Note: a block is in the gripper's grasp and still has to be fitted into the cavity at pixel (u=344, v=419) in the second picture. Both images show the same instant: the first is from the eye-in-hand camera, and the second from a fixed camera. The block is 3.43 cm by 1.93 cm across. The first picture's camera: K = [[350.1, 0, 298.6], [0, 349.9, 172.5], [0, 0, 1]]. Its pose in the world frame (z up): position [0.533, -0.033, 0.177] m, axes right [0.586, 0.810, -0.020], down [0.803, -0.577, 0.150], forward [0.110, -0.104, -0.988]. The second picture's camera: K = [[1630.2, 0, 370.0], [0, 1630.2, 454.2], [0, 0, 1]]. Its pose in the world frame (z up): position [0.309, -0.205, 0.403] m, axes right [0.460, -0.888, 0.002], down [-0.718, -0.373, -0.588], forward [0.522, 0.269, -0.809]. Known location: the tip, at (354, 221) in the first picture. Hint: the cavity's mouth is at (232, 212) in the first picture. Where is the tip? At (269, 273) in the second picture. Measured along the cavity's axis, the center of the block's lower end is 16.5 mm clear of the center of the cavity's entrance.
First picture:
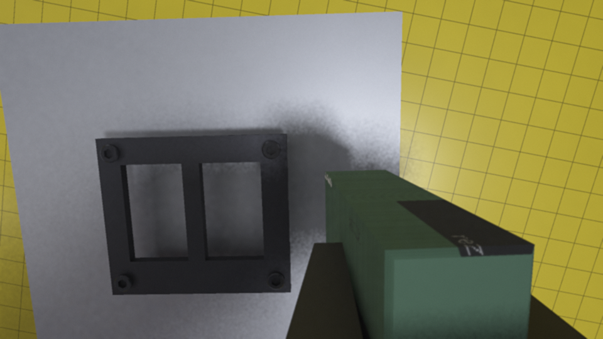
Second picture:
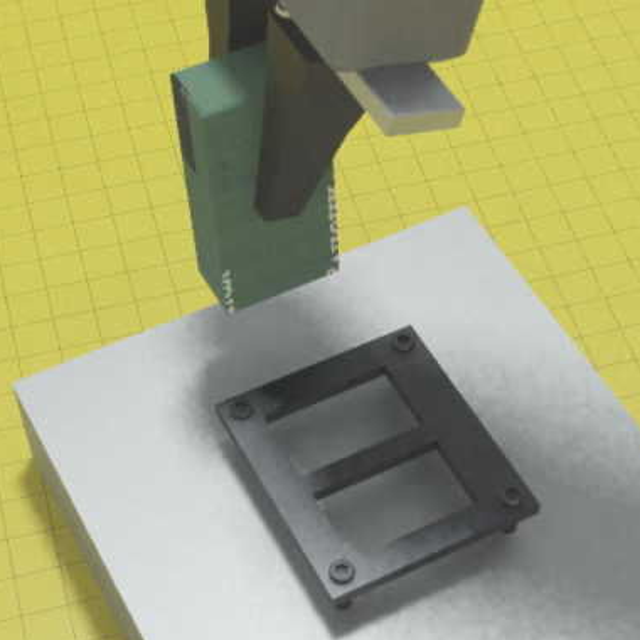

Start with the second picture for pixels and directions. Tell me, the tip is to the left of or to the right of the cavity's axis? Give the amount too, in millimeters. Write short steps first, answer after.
Tip at (269, 273), cavity at (344, 419)
Gap along the axis ≈ 16.5 mm
Pushed straight in, it lands at (272, 312)
Its miss has a component of 66.9 px left
Scale that way ≈ 3.58 px/mm
Offset = 66.9 / 3.58 = 18.7 mm
Answer: Left, 18.7 mm
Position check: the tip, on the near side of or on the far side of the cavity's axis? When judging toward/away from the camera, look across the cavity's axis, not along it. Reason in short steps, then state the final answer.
The second picture: tip at (269, 273), cavity at (344, 419)
The first picture: tip at (354, 221), cavity at (232, 212)
Let g be the gap along the axis, d the offset away from the second picture's camera, and s the offset to the right in the second picture
s ≈ -18.7 mm
In the second picture it looks 41.0 mm out along the axis: 0.61 g + 0.8 d + 0.03 s = 41.0
In the first picture it looks 33.2 mm across the axis (right is positive): 0.96 d + 0.27 s = 33.2
Solving: g = 15.9 mm, d = 39.8 mm
Answer: Far side
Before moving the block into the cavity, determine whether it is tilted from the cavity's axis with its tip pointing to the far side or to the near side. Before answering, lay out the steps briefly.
Tip at (269, 273)
50 mm back along its center line: (255, 132)
If it were straight, that would be at (259, 139)
The difference has a component of 7.1 px to the far side
At about 2.73 px/mm, that's 7.1 / 2.73 = 2.6 mm
Its rear end leans asin(2.6 / 50) = 3° that way, so its tip points to the near side
Answer: Near side
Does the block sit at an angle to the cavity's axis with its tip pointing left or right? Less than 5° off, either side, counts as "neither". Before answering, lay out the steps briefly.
Tip at (269, 273)
50 mm back along its center line: (255, 132)
If it were straight, that would be at (259, 139)
The difference has a component of 4.5 px left
At about 3.95 px/mm, that's 4.5 / 3.95 = 1.1 mm
Its rear end leans asin(1.1 / 50) = 1° that way, so its tip points right
Answer: neither
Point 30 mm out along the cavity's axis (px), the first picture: (210, 239)
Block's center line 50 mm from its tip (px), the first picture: (407, 299)
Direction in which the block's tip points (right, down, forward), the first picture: [-0.04, -0.15, 0.99]
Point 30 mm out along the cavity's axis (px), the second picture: (342, 348)
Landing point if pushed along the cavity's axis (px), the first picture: (348, 209)
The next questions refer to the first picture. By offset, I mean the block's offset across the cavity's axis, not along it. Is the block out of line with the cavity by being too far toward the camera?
Yes
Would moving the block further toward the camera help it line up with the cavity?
No
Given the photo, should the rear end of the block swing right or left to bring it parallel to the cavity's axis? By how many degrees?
Left, 3°
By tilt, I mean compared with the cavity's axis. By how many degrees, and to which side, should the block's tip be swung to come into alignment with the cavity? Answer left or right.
3 degrees, right
